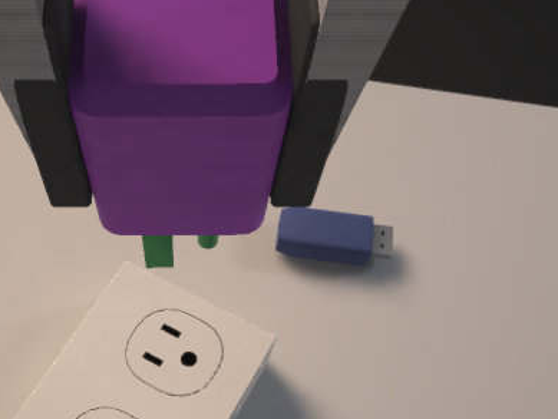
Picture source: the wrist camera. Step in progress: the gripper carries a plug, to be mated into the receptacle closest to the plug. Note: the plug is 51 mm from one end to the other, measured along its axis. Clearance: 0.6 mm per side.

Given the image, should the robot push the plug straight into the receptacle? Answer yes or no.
No. Swing the plug's rear end 2 degrees farther from the camera, pivoting on its tip. Roll it 30 degrees clockwise, as seen from its rear end. Shift the plug 2.7 mm left and 2.9 mm farther from the camera. Then push it straight in.
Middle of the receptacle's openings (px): (174, 351)
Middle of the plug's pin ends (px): (182, 241)
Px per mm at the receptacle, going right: 2.8
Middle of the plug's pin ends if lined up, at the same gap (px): (170, 230)
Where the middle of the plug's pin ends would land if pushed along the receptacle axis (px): (182, 358)
